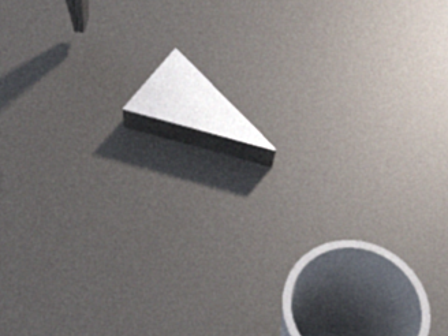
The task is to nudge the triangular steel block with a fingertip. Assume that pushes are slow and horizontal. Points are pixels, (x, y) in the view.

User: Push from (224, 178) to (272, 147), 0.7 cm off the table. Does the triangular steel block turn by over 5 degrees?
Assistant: Yes
